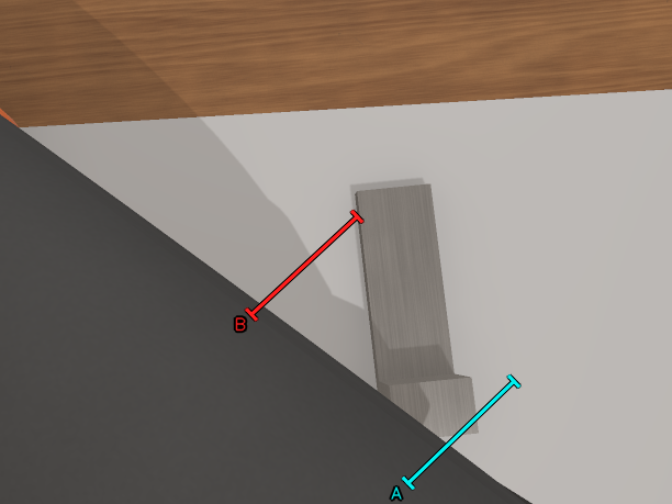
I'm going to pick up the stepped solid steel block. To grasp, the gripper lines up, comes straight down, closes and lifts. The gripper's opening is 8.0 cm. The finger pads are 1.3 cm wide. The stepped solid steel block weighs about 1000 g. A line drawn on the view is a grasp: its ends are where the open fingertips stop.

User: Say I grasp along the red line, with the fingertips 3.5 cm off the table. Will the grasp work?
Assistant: No.
